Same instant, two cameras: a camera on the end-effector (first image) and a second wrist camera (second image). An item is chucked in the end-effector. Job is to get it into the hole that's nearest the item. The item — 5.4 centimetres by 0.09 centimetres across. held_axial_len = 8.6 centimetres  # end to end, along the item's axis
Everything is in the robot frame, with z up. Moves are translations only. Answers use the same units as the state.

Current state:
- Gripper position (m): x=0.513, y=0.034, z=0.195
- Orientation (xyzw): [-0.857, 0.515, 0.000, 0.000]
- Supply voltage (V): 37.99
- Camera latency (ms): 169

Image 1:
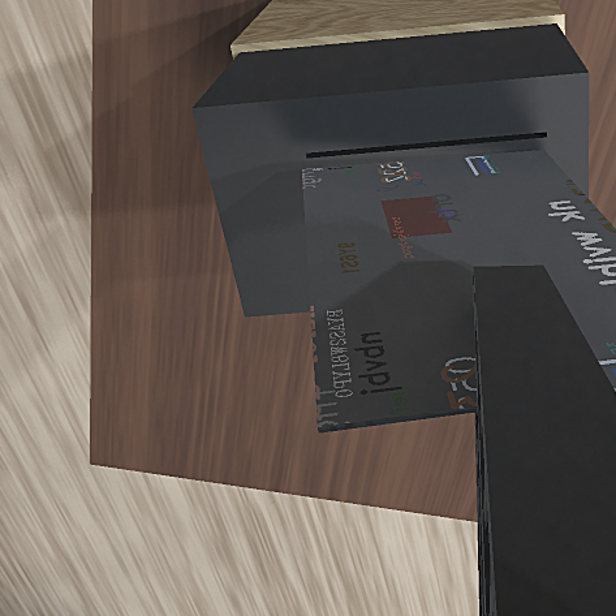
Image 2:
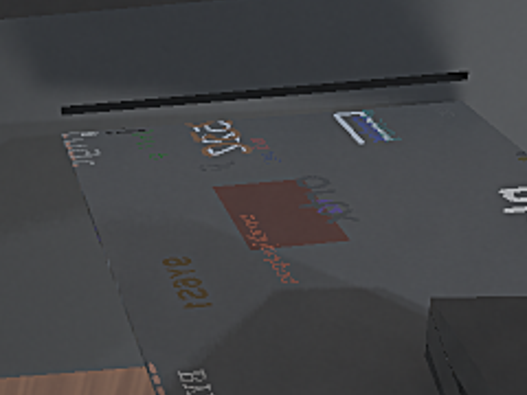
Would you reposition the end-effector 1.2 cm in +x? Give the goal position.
x=0.525, y=0.034, z=0.195
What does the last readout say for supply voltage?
37.99 V
